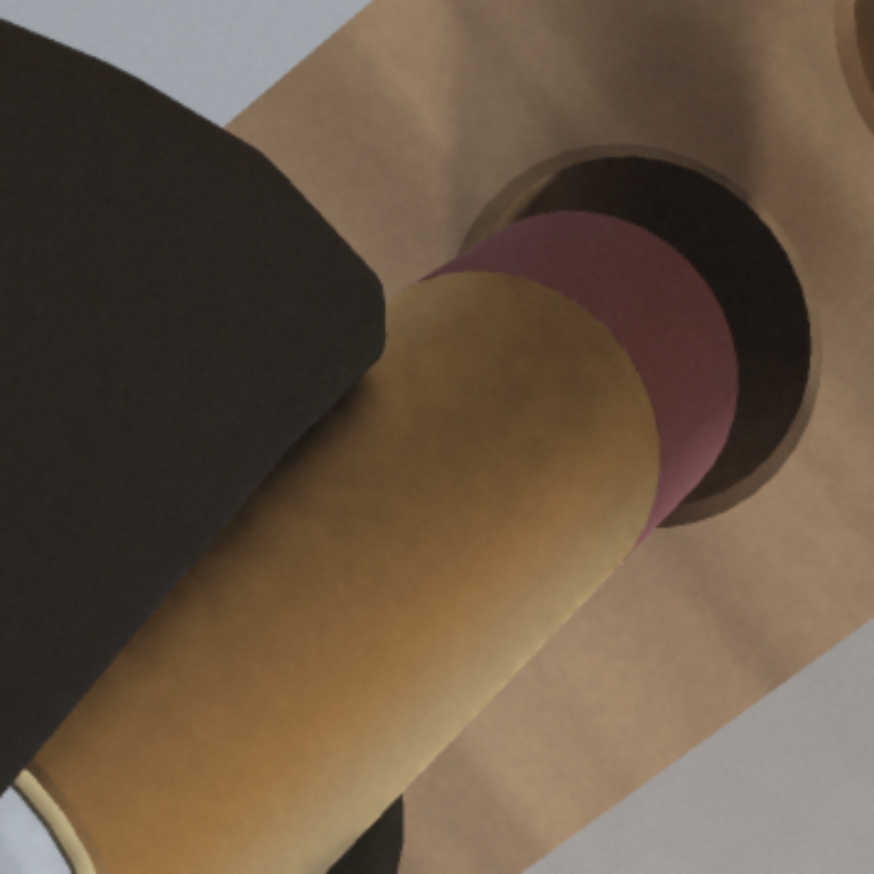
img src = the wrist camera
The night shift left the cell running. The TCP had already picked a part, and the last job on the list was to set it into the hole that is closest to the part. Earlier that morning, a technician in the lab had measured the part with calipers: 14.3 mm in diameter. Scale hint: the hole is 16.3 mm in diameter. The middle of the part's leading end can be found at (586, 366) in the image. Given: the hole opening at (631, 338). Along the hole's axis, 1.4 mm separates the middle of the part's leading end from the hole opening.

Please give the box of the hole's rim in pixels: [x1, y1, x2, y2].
[460, 159, 806, 512]
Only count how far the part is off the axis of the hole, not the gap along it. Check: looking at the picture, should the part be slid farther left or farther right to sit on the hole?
Farther right
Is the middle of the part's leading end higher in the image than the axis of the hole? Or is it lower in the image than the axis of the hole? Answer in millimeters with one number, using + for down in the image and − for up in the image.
1.0
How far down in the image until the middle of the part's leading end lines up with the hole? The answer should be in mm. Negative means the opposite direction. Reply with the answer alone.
-1.0
